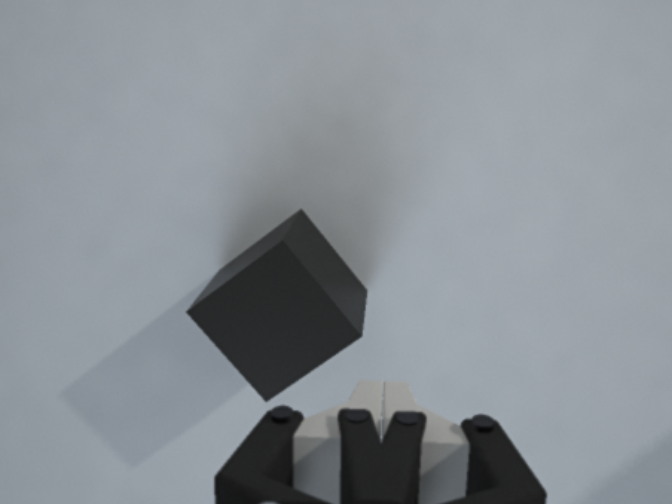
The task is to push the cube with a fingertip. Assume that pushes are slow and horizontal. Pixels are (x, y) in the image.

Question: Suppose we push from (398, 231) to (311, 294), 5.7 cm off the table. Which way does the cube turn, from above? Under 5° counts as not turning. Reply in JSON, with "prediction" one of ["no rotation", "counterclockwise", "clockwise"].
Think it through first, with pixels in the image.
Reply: In the image, it goes mostly left.
The center of mass is at (284, 300). Projected to the push's height, it's at (276, 318).
The push's line passes through the center of mass.
Pushing left, through the center of mass, slides it with almost no turn.
Answer: {"prediction": "no rotation"}
